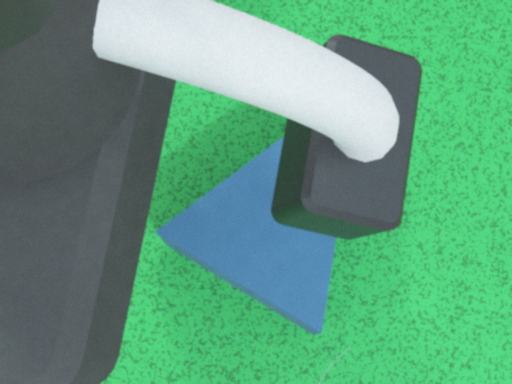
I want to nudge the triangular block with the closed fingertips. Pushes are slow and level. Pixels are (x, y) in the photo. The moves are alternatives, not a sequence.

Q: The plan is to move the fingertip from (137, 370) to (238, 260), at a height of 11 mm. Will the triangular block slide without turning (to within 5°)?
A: Yes

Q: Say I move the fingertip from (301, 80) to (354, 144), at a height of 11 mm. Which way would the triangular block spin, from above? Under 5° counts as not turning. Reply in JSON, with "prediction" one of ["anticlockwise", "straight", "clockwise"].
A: {"prediction": "clockwise"}

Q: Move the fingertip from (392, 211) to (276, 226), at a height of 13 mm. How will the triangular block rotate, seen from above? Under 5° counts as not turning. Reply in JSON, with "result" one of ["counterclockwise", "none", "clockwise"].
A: {"result": "none"}

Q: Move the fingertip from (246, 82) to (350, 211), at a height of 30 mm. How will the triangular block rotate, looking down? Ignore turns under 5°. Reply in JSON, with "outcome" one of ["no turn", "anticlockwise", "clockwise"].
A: {"outcome": "clockwise"}

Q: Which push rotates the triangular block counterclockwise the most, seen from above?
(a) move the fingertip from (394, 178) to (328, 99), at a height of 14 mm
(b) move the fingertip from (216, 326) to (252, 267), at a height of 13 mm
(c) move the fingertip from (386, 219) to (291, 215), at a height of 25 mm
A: (a)
